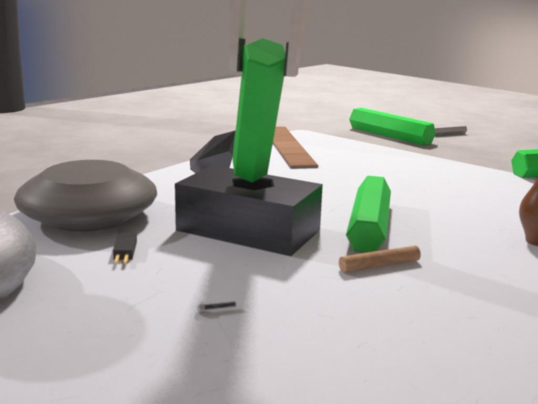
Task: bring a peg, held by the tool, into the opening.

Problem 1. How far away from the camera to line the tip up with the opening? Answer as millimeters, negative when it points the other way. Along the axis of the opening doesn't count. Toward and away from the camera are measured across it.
-1.2
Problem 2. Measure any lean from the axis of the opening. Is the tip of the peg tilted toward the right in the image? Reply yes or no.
no
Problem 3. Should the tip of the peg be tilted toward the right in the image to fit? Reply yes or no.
yes
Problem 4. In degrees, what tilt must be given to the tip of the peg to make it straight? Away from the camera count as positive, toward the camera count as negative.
-32°
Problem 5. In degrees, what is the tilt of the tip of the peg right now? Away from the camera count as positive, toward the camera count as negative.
+32°
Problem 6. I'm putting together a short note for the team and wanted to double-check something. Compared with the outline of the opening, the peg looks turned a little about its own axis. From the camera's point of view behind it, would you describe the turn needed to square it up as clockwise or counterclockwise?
Clockwise
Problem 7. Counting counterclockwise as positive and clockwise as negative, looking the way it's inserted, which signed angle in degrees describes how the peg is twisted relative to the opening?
7°
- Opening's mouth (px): [253, 182]
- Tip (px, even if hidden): [249, 168]
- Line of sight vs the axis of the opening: 72 degrees
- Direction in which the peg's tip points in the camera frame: [-0.11, 0.62, 0.78]
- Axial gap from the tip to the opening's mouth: 9.0 mm
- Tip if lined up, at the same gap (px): [253, 169]
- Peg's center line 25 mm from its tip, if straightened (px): [250, 130]
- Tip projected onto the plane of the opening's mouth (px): [249, 182]
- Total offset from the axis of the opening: 2.6 mm
